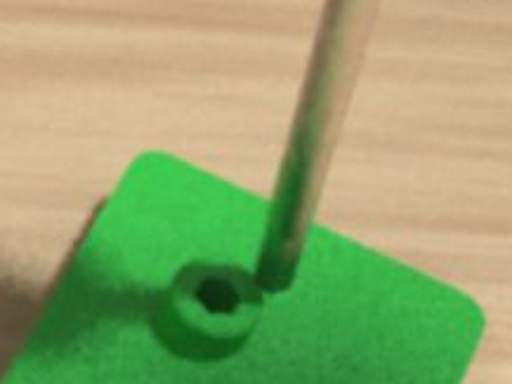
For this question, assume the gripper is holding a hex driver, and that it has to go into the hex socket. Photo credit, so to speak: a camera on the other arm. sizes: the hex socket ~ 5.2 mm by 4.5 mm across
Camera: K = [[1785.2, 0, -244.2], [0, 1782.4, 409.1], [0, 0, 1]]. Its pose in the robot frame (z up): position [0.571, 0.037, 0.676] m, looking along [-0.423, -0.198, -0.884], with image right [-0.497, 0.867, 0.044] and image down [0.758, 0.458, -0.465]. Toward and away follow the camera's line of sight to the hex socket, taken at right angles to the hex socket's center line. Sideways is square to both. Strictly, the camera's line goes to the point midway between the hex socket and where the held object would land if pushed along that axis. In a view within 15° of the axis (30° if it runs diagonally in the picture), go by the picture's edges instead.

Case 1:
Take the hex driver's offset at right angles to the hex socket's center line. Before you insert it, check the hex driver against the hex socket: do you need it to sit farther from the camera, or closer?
Closer
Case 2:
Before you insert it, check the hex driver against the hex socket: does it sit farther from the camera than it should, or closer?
Farther
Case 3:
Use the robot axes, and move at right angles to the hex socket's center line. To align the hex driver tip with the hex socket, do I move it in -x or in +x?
+x
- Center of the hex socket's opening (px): (218, 294)
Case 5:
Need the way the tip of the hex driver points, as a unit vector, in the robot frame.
[0.00, 0.14, -0.99]
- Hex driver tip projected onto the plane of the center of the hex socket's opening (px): (267, 287)
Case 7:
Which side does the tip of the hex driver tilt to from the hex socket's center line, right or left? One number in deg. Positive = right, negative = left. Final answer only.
+8
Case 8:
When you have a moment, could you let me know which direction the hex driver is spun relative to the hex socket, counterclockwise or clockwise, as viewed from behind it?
Counterclockwise
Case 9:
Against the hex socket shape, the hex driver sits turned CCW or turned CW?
CCW
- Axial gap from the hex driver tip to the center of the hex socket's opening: 1.7 mm
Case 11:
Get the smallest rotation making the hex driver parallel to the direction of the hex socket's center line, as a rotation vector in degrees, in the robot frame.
[-8, 0, 0]
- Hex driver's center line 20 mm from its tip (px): (306, 160)
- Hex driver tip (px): (271, 279)
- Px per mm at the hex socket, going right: 9.4
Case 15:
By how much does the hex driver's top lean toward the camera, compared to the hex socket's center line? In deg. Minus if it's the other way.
0
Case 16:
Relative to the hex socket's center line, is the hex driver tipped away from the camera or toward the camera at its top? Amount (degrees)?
0°
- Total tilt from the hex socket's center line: 8°
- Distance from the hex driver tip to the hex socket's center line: 5.6 mm
